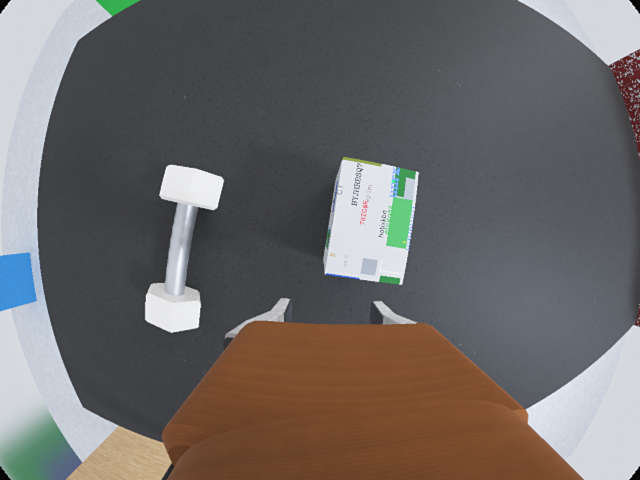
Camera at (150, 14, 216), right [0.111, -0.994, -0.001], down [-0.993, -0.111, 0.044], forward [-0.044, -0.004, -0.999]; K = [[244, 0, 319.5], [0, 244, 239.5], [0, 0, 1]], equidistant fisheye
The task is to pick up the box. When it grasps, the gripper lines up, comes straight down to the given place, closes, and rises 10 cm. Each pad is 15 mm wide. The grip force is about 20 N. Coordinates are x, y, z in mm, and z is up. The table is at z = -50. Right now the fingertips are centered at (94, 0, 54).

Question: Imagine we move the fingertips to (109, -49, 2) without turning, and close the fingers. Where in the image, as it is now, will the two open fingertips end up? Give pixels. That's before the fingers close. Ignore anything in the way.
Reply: (354, 280) and (411, 280)

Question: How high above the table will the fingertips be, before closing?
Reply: 52 mm

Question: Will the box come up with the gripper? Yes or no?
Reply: No
